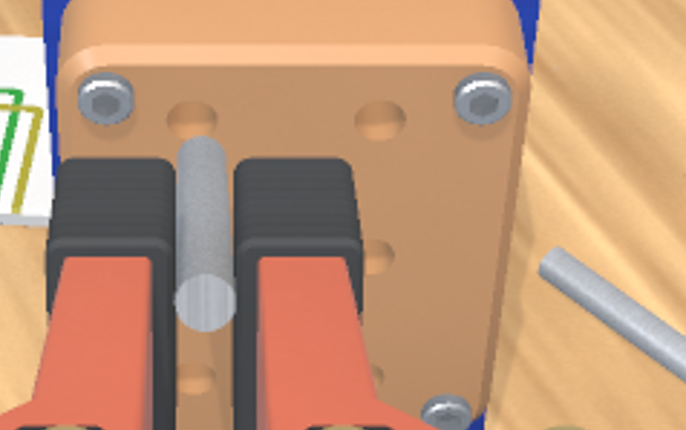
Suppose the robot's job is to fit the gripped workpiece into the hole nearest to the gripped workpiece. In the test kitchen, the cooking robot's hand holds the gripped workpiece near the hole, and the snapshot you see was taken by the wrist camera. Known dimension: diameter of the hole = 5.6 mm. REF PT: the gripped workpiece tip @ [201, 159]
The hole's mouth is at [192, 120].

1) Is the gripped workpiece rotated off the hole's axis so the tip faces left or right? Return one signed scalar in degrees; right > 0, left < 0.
0
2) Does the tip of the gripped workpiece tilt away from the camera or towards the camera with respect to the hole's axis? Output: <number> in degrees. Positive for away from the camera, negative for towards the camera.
25
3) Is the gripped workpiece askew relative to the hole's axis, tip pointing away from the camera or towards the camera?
Away
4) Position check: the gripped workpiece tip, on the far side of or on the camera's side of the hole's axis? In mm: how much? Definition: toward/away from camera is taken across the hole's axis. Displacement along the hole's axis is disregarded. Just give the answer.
Camera's side, 1.3 mm
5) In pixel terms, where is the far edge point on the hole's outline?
[192, 140]
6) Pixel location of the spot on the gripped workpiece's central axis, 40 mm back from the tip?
[205, 292]
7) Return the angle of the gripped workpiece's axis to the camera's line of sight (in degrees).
16°
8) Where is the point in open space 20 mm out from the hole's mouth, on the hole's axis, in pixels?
[191, 248]
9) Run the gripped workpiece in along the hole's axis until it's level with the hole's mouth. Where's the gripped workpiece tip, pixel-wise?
[201, 111]
